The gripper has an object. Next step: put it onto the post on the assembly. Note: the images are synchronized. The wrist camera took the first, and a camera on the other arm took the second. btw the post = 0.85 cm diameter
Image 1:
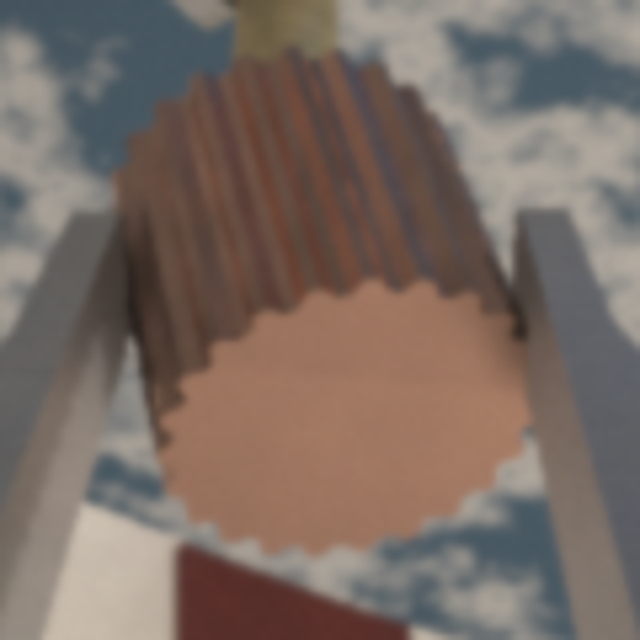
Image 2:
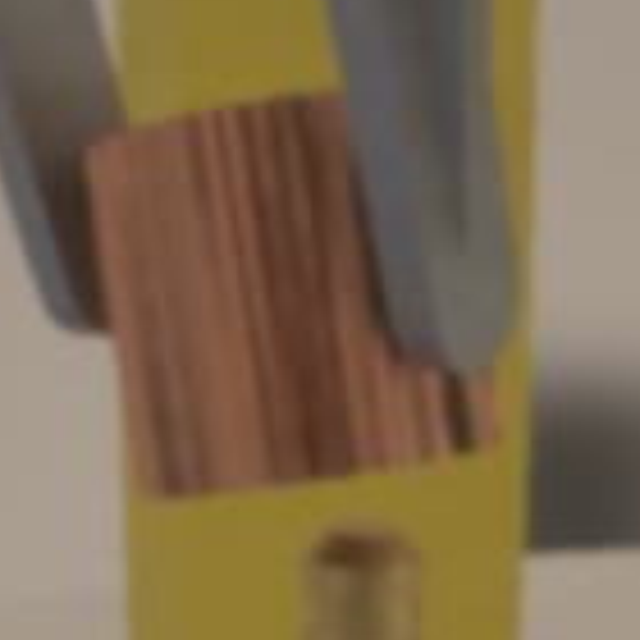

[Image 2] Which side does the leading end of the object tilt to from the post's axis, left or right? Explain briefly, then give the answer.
Leading end at (320,467)
20 mm back along its center line: (274,170)
If it were straight, that would be at (328,165)
The difference has a component of 54.7 px left
At about 15.72 px/mm, that's 54.7 / 15.72 = 3.5 mm
Its rear end leans asin(3.5 / 20) = 10° that way, so its leading end points right
Answer: Right

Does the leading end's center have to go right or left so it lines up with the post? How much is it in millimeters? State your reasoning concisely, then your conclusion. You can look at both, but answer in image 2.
Leading end at (320,467), post at (364,528)
Gap along the axis ≈ 5.1 mm
Pushed straight on, it lands at (319,540)
Its miss has a component of 44.6 px left
Scale that way ≈ 14.74 px/mm
Offset = 44.6 / 14.74 = 3.0 mm
Answer: Right, 3.0 mm

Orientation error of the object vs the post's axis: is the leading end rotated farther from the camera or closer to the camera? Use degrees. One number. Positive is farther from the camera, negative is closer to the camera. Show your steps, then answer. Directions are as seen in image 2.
If it were straight, the object would be seen about 78° from end-on
It's seen about 86° from end-on
Its rear end leans 86 - 78 = 8° farther from the camera, so its leading end points closer to the camera
Answer: -8

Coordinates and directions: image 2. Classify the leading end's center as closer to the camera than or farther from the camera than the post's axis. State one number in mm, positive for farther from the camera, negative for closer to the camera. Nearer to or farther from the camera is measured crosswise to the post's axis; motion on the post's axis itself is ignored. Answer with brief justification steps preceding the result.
Image 2: leading end at (320,467), post at (364,528)
Image 1: leading end at (280,189), post at (278,196)
Let g be the gap along the axis, d the offset away from image 2's camera, and s the offset to the right in image 2
s ≈ -3.0 mm
In image 2 it looks 4.0 mm out along the axis: 0.97 g + 0.25 d = 4.0
In image 1 it looks 0.1 mm across the axis (right is positive): 0.61 d - 0.79 s = 0.1
Solving: g = 5.1 mm, d = -3.7 mm
Answer: -3.7
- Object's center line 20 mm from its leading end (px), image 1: (343,393)
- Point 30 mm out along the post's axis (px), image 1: (265,508)
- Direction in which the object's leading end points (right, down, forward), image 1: [-0.24, -0.66, 0.72]
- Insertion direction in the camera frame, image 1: [-0.02, -0.67, 0.75]
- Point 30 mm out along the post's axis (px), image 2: (377,92)
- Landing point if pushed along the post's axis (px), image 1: (283,144)

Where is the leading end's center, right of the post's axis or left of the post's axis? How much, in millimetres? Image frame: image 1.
Right, 0.1 mm
